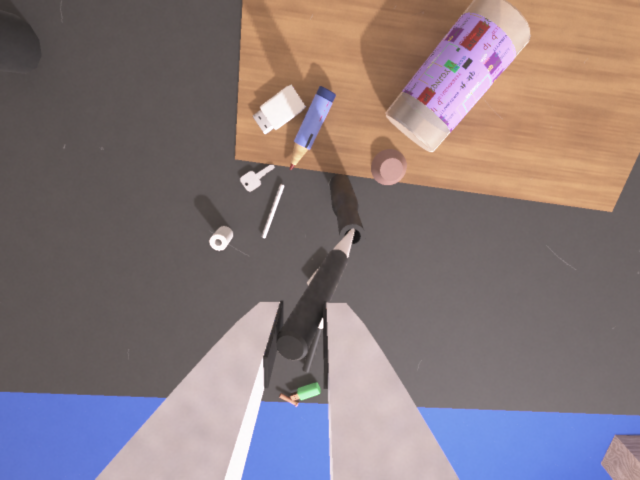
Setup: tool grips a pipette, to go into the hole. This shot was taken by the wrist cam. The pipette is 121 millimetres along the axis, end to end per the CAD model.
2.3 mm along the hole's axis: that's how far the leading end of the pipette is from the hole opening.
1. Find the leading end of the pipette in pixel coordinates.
(353, 229)

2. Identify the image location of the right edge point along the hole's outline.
(360, 234)

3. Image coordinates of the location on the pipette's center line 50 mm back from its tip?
(336, 260)

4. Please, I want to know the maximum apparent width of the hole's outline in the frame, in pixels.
17 px

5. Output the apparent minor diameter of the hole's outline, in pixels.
15 px

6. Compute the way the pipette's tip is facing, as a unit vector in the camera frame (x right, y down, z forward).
[0.25, -0.33, 0.91]

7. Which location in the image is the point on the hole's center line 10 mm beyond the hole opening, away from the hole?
(353, 242)

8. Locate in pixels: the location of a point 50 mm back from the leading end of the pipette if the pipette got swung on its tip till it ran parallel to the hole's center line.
(361, 263)

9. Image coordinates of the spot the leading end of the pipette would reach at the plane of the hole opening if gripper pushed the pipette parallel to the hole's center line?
(352, 228)

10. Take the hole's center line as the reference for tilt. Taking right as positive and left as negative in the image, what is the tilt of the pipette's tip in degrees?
14°

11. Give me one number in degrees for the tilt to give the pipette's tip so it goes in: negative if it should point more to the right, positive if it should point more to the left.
+14°

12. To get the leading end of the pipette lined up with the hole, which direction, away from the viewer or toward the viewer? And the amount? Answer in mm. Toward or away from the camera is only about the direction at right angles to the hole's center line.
away, 5.2 mm

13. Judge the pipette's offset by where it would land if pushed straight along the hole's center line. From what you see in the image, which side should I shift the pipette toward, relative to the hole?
The left

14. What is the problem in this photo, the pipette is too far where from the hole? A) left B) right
B

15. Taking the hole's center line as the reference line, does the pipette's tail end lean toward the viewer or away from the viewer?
toward

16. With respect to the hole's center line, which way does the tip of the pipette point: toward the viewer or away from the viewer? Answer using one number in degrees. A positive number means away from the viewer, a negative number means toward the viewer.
5
